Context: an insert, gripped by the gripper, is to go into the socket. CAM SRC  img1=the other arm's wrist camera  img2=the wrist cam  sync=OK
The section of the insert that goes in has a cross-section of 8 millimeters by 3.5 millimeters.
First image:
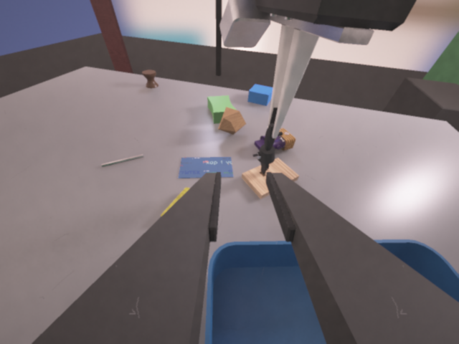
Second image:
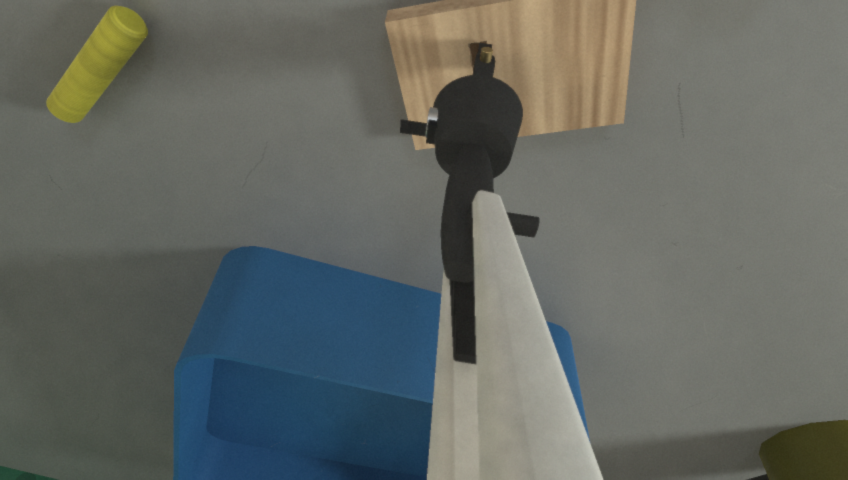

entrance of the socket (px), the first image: (262,173)
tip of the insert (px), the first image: (262,172)
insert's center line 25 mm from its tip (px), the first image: (265,159)
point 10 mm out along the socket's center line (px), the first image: (264,168)
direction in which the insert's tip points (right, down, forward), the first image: [0.01, 0.64, 0.77]
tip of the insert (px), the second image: (483,56)
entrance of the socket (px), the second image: (479,58)
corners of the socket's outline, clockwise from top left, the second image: (469,44), (486,41), (489,72), (473,74)
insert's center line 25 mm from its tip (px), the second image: (477,108)
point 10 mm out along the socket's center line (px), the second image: (480,75)
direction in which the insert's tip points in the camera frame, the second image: [0.13, -0.75, 0.65]
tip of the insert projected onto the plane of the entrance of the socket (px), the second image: (483,53)
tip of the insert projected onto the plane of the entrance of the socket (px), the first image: (262,172)
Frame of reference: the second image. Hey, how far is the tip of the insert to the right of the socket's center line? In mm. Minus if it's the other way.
1
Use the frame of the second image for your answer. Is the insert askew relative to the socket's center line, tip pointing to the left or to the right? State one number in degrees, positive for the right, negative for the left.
5
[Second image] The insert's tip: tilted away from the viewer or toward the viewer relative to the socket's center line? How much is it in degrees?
toward, 3°
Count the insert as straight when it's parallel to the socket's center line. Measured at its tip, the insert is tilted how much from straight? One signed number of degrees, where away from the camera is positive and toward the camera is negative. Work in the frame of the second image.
-3°
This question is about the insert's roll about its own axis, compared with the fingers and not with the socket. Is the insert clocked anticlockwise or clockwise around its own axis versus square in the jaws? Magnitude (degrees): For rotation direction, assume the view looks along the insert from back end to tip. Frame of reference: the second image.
anticlockwise, 10°
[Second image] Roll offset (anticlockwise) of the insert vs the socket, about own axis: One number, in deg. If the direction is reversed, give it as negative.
-16
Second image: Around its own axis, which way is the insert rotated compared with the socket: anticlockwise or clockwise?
clockwise
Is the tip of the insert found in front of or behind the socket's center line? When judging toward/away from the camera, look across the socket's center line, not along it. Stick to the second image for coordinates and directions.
in front
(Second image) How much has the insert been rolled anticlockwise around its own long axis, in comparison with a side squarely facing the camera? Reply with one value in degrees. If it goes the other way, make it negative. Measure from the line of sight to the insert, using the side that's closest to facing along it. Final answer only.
-4
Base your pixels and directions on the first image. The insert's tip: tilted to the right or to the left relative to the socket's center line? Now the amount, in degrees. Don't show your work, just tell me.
right, 2°
